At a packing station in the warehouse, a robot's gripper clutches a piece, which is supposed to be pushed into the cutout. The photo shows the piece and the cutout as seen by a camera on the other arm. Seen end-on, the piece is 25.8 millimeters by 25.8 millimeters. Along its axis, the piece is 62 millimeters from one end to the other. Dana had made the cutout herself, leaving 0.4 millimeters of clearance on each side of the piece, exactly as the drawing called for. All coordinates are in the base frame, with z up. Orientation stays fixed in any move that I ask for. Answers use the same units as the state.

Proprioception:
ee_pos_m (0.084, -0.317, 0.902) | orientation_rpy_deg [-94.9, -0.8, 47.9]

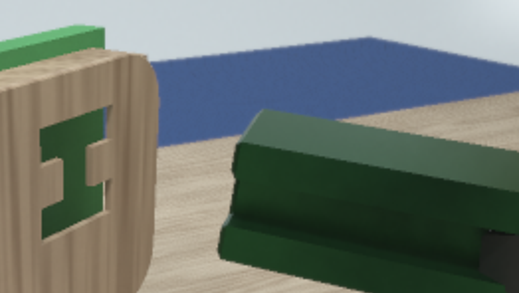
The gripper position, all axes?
(0.084, -0.317, 0.902)
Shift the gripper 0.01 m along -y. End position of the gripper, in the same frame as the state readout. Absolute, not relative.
(0.084, -0.327, 0.902)
